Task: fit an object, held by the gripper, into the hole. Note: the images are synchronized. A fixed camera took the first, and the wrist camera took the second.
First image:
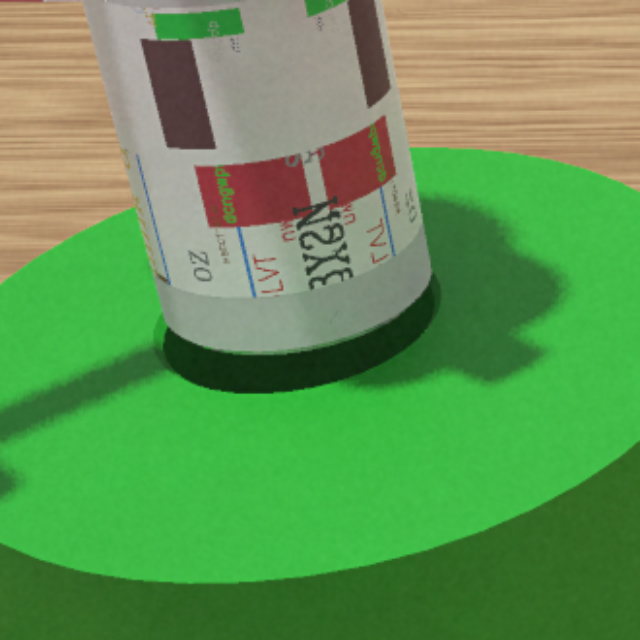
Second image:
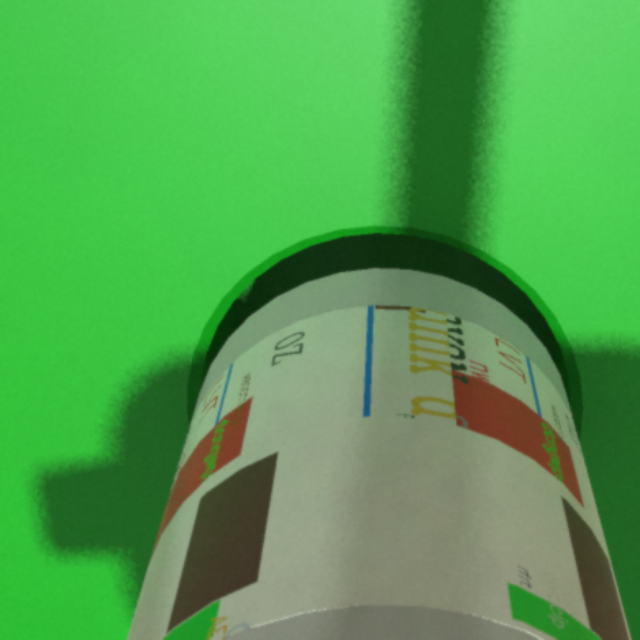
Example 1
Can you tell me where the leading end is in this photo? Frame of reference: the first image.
x=299, y=294

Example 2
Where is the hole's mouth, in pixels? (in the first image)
x=298, y=313

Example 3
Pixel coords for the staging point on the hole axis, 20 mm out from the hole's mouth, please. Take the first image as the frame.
x=280, y=243

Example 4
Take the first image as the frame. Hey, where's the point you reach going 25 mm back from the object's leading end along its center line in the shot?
x=279, y=201

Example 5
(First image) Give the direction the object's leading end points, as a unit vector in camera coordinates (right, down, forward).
[0.06, 0.84, 0.54]

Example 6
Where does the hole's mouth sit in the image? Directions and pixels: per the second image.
x=385, y=412

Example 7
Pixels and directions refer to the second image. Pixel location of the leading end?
x=384, y=433

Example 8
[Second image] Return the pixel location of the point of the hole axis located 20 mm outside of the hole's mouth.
x=377, y=470

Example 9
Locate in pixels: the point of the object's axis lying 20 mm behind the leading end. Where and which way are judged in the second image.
x=383, y=500

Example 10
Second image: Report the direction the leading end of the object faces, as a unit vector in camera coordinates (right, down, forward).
[-0.05, -0.37, 0.93]

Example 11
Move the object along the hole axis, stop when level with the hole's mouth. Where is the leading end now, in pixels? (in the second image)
x=386, y=421

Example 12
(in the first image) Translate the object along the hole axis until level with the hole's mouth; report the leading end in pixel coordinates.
x=303, y=310

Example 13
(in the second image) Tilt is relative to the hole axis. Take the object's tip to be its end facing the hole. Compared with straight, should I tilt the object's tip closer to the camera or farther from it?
Farther from the camera.

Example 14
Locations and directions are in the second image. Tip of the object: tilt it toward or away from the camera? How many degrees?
Away, 2°

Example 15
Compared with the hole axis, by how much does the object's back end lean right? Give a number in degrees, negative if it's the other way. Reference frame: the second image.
4

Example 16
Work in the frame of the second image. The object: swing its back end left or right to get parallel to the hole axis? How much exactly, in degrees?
4° left

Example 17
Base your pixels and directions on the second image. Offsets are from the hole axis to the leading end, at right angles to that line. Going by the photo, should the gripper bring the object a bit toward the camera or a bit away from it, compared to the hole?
A bit toward the camera, 2 mm.

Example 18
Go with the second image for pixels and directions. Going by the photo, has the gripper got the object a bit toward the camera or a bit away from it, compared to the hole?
A bit away from the camera, 2 mm.

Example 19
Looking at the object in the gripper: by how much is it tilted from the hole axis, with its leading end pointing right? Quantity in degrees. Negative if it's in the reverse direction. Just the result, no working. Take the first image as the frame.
-1
